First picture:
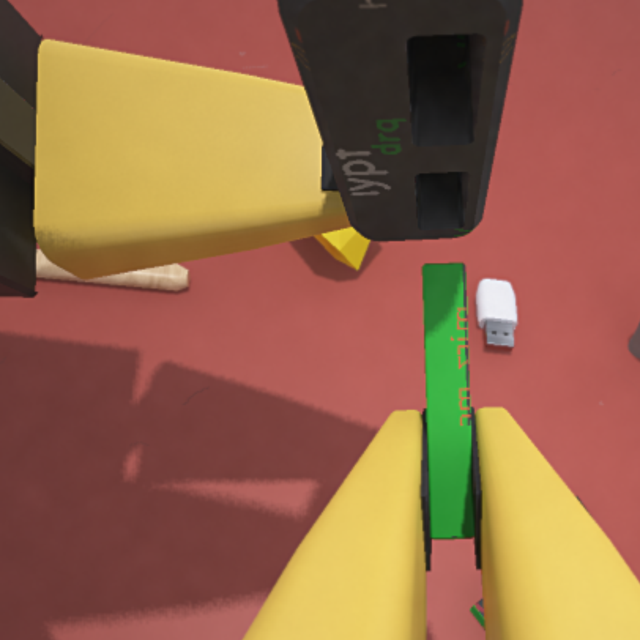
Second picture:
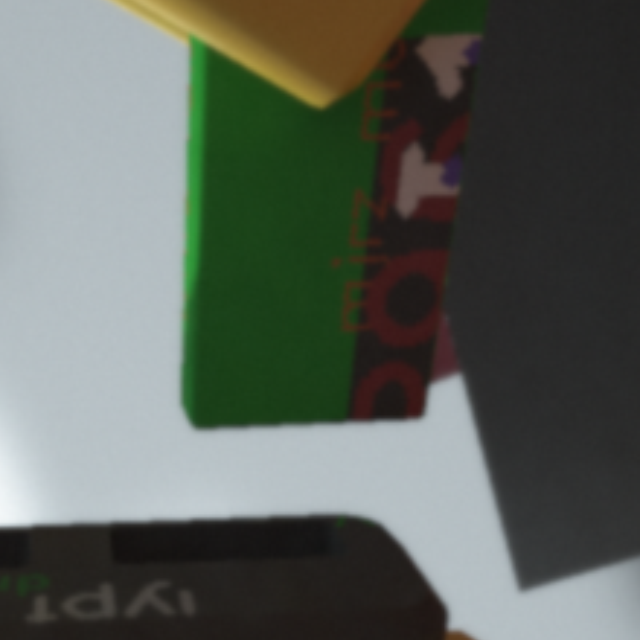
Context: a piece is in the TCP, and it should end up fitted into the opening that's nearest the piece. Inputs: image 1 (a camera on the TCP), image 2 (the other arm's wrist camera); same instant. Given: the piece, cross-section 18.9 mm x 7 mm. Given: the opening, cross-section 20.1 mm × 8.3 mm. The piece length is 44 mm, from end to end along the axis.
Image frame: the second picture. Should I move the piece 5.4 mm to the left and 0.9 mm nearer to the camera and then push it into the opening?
Yes. It's already straight, so go ahead.
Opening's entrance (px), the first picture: (441, 203)
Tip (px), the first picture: (444, 281)
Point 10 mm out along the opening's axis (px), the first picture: (445, 264)
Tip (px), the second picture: (299, 413)
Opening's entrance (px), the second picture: (225, 541)
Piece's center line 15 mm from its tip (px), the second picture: (316, 212)
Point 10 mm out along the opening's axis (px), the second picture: (231, 427)
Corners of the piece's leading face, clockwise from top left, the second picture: (184, 407), (397, 398), (419, 420), (195, 430)
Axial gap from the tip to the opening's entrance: 10.9 mm
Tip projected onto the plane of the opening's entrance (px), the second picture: (288, 539)
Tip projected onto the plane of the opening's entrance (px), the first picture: (440, 218)
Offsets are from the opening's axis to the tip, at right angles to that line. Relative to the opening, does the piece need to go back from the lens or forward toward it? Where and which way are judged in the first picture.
Forward toward the lens, 5.5 mm.
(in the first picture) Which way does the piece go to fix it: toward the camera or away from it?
Toward the camera, 5.5 mm.
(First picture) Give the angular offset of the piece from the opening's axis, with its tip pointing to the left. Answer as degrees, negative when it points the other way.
-1
